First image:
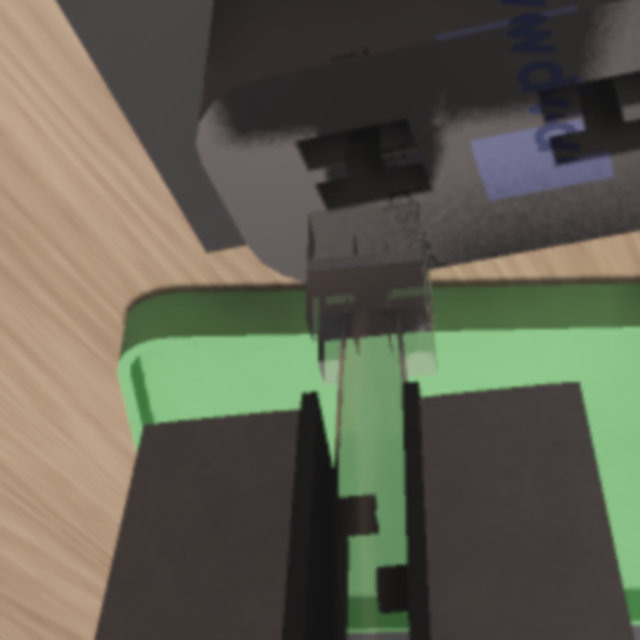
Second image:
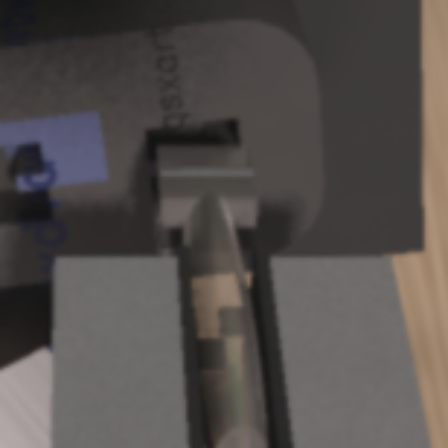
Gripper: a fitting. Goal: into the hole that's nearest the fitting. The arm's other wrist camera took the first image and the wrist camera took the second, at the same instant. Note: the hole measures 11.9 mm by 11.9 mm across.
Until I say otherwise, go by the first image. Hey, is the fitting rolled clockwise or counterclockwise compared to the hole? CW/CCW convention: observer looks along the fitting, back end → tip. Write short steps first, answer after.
Across its tip, its midline runs from (320, 245) to (421, 234)
Matched to the hole, that would run from (321, 249) to (420, 230)
So it's rolled about 8° clockwise
So: Clockwise
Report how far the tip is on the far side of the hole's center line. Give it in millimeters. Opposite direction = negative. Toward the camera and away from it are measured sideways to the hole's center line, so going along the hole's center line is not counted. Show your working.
The first image: tip at (370, 240), hole at (365, 167)
The second image: tip at (200, 181), hole at (195, 164)
Let g be the gap along the axis, d the offset away from the first image's camera, and s the offset to the right in the first image
s ≈ 0.3 mm
In the first image it looks 7.3 mm out along the axis: 0.76 g + 0.64 d = 7.3
In the second image it looks 2.3 mm out along the axis: 0.5 g - 0.83 d - 0.23 s = 2.3
Solving: g = 8.0 mm, d = 1.9 mm
So: 1.9
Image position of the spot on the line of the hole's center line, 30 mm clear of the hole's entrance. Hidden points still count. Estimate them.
(373, 438)
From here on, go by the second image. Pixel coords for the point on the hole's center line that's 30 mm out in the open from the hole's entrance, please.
(214, 295)
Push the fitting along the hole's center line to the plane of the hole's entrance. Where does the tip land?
(195, 151)
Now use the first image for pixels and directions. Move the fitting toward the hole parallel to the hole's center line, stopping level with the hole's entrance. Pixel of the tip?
(369, 179)
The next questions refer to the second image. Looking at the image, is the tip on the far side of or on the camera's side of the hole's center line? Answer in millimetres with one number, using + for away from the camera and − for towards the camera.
-2.0
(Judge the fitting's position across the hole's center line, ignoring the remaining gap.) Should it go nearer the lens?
No
